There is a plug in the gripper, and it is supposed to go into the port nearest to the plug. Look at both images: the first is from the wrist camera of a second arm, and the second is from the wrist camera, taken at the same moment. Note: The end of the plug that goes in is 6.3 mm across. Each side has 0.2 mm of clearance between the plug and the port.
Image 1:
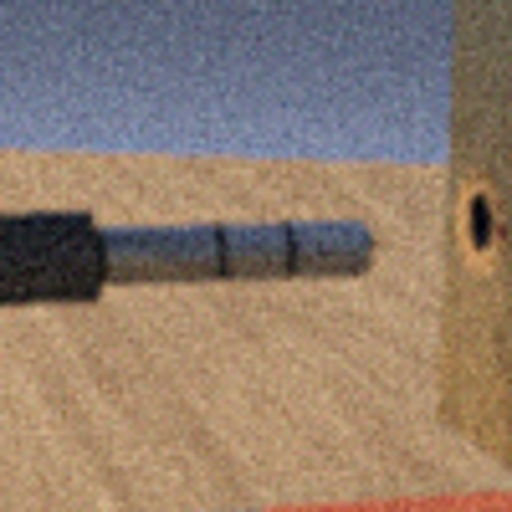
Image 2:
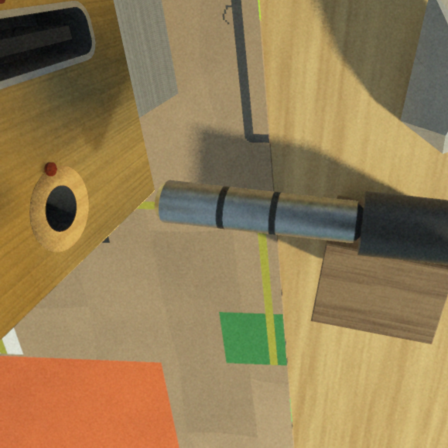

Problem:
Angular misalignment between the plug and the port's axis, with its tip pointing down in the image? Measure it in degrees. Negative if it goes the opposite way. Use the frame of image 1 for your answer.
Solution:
-1

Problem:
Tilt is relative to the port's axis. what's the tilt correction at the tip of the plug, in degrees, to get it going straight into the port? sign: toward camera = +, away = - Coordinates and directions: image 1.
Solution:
-9°

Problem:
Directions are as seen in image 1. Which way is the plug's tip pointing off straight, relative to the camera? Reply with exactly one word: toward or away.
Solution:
toward

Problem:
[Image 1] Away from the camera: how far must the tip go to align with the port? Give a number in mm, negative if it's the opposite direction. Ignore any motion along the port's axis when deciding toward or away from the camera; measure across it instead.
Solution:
-0.7
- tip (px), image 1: [370, 248]
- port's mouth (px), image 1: [480, 221]
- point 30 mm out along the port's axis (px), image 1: [227, 224]
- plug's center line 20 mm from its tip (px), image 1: [189, 253]
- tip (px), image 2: [160, 200]
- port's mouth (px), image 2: [61, 208]
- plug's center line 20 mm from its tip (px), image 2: [295, 215]
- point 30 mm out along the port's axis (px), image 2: [266, 208]
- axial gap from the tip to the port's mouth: 13.3 mm
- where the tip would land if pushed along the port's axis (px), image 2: [73, 200]
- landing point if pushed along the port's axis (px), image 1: [478, 246]
